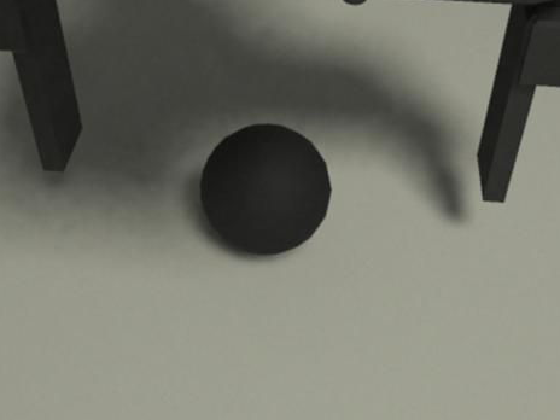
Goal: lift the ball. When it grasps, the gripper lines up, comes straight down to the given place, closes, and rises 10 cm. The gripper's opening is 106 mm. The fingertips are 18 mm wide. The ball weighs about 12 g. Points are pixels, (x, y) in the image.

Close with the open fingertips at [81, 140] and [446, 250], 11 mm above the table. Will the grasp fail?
No.
